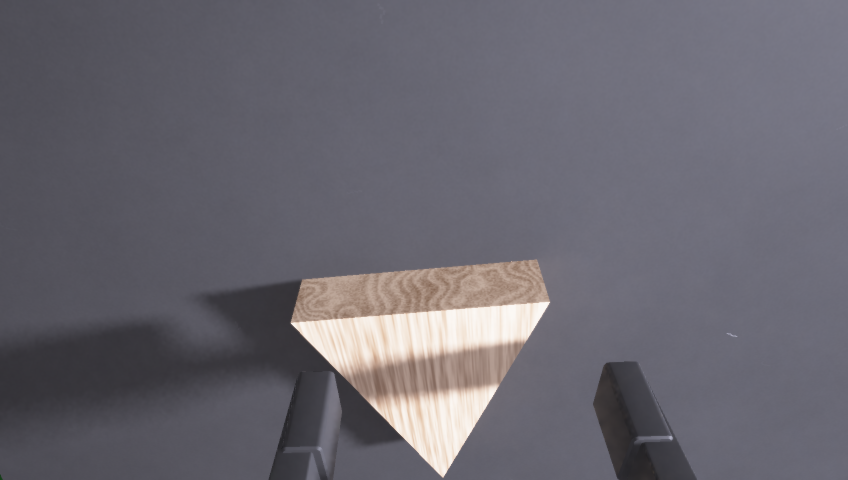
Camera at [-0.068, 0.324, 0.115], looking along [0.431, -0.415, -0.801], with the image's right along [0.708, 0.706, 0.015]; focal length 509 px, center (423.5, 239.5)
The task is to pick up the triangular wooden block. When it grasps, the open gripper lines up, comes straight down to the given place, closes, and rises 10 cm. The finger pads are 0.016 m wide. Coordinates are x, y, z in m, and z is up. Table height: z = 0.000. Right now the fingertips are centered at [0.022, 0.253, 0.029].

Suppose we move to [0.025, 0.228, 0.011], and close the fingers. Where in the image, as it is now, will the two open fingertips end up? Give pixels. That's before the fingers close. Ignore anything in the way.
[304, 381] and [522, 374]

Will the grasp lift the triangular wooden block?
Yes.
